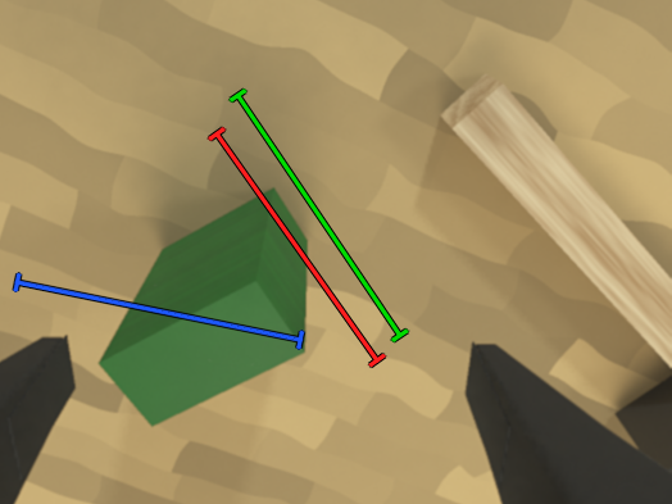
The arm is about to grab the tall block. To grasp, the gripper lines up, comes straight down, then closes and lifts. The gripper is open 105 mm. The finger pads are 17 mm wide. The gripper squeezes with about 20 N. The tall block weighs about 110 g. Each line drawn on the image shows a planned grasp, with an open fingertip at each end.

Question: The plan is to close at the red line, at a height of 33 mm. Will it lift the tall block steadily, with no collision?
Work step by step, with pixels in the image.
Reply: Open fingertips: (216, 133) and (377, 360)
Way in: clear.
The fingers overlap it by 46 mm from their tips.
Width at the pads: 27 mm
Once gripped, the pads press on it head-on.
Weight: about 110 g
Center of mass: (220, 291), 26 mm horizontally from the middle of where it's gripped
The pads can hold that.
Answer: Yes
